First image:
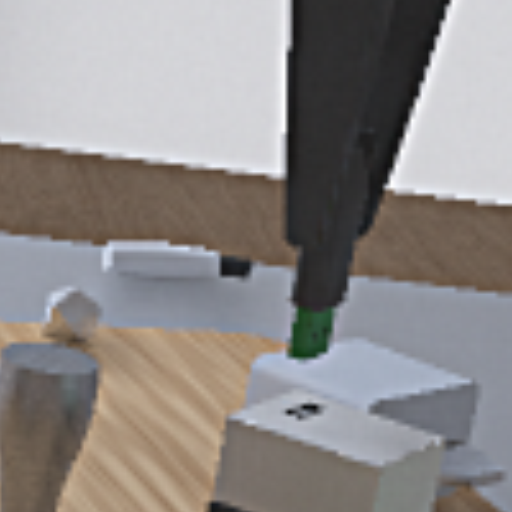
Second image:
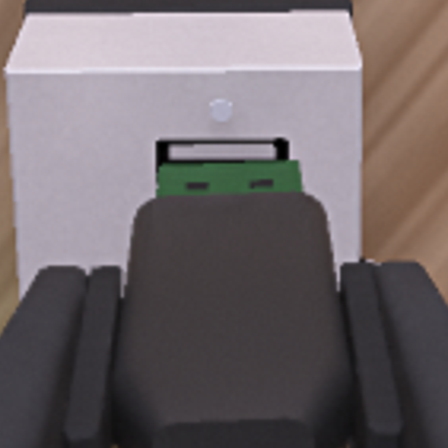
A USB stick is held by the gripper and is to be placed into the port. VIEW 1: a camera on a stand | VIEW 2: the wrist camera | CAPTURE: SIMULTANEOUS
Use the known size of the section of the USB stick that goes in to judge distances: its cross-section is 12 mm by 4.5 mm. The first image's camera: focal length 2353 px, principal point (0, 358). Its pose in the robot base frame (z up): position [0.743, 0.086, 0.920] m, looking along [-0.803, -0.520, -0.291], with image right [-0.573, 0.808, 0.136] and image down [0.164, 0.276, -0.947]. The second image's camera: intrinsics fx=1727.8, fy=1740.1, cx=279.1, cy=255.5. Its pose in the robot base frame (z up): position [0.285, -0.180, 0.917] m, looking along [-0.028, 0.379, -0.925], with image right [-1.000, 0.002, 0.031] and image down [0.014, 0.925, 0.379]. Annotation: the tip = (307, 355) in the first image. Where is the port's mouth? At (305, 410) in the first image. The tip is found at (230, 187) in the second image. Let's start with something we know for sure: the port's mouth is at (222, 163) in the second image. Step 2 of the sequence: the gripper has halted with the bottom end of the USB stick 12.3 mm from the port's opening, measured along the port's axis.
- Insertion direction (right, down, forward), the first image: [-0.14, 0.95, 0.29]
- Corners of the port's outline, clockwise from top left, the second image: (155, 139), (288, 138), (288, 187), (156, 188)
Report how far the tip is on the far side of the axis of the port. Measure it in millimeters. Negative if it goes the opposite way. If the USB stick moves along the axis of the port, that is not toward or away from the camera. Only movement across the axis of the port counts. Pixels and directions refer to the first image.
2
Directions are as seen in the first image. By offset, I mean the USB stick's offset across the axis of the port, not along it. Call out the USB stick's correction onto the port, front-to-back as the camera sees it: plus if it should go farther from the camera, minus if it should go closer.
-2 mm
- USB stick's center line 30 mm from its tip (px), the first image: (331, 224)
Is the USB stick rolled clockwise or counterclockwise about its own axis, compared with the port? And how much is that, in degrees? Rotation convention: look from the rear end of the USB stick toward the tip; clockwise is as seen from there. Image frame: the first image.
Counterclockwise, 2°
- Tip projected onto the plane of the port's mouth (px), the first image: (298, 407)
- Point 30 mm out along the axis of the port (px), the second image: (222, 294)
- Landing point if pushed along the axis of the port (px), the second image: (229, 141)
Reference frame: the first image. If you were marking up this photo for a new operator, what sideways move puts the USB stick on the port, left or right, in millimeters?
Right, 2 mm
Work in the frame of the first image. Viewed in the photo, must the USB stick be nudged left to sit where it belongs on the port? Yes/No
No
